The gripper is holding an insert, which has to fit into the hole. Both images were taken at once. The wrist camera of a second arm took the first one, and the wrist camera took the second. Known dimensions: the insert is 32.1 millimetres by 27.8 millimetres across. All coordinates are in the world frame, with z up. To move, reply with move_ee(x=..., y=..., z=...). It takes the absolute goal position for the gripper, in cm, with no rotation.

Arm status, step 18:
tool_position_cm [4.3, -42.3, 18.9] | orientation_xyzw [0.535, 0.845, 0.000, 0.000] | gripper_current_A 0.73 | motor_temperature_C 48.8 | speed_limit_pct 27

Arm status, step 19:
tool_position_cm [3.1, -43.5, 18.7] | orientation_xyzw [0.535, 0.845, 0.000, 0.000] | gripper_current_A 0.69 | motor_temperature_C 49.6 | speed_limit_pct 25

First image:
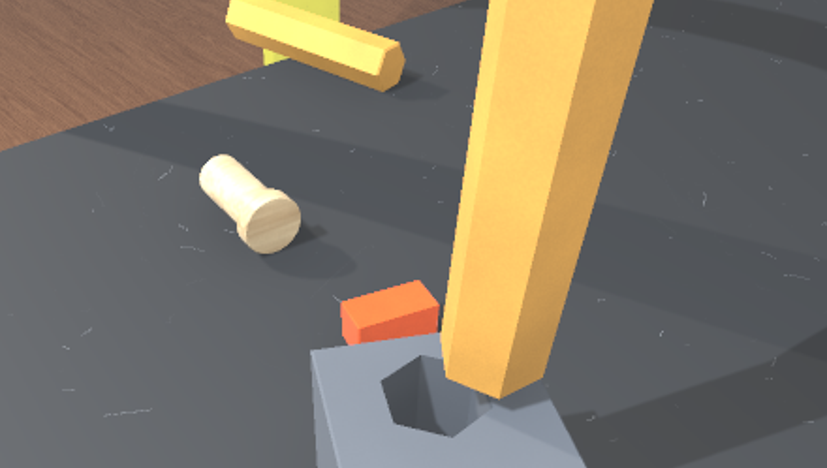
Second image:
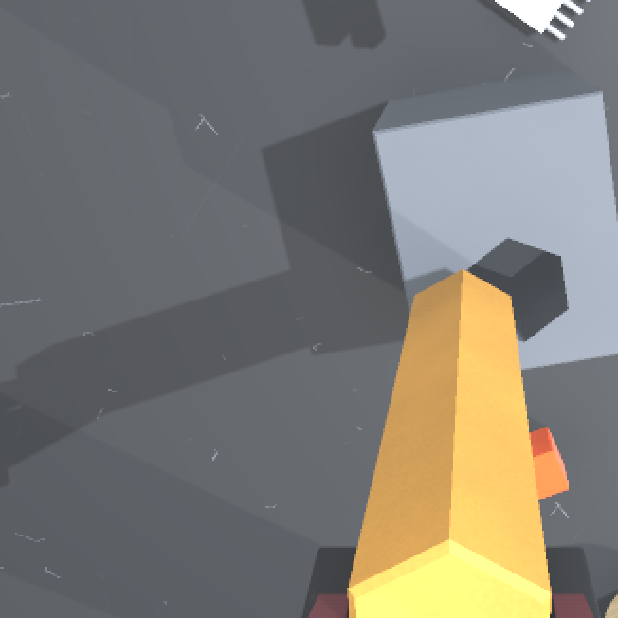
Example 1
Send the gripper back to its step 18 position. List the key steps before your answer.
Now at [3.1, -43.5, 18.7]
Move by [1.2, 1.2, 0.2]
x: 3.1 + 1.2 = 4.3
y: -43.5 + 1.2 = -42.3
z: 18.7 + 0.2 = 18.9
So: move_ee(x=4.3, y=-42.3, z=18.9)
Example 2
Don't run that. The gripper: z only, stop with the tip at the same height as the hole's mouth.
move_ee(x=3.1, y=-43.5, z=18.0)
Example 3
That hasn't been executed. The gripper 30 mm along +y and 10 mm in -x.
move_ee(x=2.1, y=-40.5, z=18.7)
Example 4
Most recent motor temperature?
49.6 C
